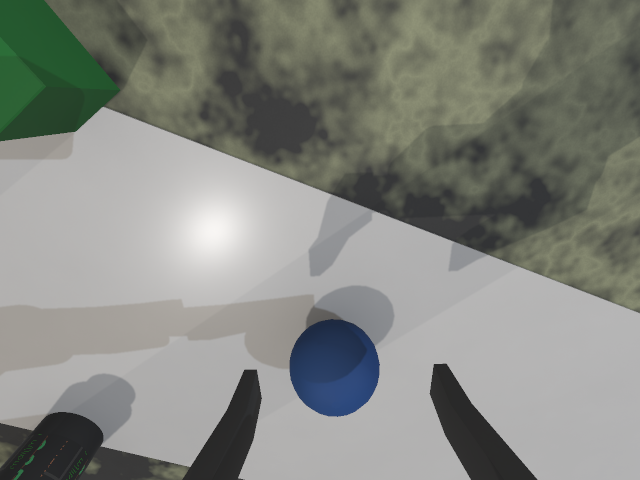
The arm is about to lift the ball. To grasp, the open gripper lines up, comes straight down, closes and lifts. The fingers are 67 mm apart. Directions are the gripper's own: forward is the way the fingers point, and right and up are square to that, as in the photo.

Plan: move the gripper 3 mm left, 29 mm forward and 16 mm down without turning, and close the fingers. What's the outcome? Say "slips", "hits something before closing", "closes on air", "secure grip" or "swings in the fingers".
secure grip

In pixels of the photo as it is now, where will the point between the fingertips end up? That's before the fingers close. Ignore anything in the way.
(334, 356)

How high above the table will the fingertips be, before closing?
29 mm

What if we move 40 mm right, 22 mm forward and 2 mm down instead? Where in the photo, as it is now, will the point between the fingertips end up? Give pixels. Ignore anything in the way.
(429, 342)

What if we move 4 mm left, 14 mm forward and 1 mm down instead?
(333, 356)
